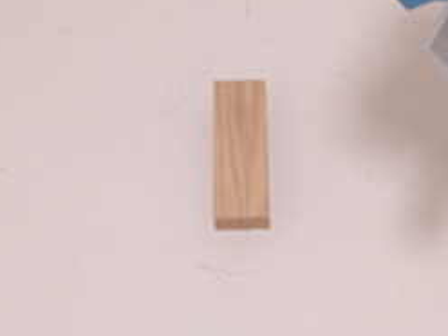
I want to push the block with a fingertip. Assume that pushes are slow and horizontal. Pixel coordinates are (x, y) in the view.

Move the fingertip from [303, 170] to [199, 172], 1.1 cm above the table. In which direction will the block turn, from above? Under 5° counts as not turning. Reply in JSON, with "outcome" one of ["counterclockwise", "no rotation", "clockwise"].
{"outcome": "clockwise"}
